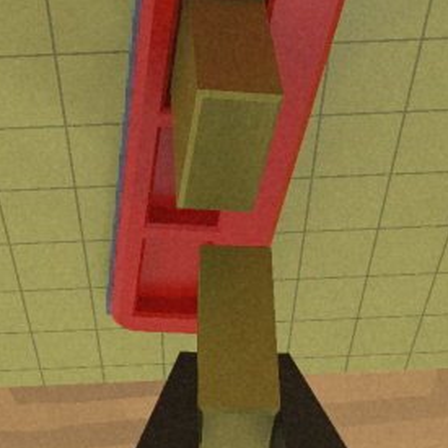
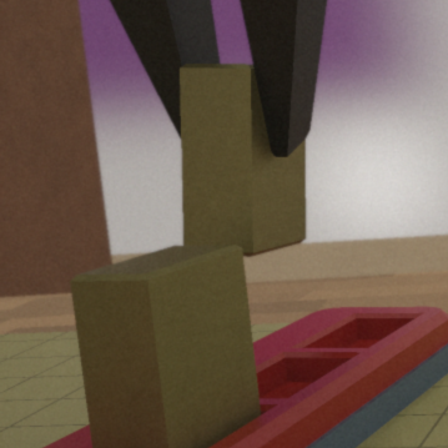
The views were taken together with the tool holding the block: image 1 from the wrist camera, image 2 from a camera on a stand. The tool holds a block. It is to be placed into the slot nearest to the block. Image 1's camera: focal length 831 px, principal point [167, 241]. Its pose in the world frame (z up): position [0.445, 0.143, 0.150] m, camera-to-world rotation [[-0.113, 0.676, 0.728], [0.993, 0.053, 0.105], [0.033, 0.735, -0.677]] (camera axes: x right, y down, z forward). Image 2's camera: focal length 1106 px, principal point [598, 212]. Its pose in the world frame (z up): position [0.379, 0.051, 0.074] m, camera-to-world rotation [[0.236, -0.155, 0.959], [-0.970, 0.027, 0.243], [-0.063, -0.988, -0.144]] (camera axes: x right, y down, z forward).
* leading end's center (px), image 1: [231, 282]
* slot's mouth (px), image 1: [191, 183]
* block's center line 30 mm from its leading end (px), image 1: [234, 412]
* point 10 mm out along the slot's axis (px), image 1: [193, 214]
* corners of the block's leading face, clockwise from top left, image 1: [204, 244], [266, 246], [256, 315], [201, 314]
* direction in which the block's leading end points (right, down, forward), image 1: [0.03, -0.78, 0.62]
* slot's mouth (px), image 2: [284, 373]
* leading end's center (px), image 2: [248, 248]
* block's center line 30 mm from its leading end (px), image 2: [246, 100]
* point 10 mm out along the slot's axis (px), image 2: [279, 325]
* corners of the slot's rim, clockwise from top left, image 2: [205, 395], [284, 353], [355, 353], [284, 397]
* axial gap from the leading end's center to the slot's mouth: 24.8 mm
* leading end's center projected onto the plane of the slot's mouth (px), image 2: [261, 366]
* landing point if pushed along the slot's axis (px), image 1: [222, 199]

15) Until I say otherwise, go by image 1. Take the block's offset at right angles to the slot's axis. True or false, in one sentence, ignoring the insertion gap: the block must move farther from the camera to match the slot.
False, it must not move farther from the camera.

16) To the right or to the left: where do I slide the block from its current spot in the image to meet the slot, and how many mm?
To the left, 6.8 mm

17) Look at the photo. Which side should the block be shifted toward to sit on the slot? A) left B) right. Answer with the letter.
A

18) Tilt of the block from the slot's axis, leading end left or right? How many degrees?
right, 4.1°

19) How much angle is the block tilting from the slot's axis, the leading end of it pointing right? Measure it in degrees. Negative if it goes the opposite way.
4.1

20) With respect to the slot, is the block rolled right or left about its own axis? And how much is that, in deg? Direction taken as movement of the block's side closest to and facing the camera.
left, 7.0°

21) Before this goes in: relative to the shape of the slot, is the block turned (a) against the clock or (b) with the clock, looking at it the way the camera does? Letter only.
a

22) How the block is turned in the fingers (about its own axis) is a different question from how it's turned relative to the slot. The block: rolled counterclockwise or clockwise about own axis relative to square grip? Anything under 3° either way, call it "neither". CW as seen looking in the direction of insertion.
neither

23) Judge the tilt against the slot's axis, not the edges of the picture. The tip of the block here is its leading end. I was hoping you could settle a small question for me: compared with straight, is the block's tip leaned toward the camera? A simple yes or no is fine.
Yes

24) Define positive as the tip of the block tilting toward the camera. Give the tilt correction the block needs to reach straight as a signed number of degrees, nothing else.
-3.8
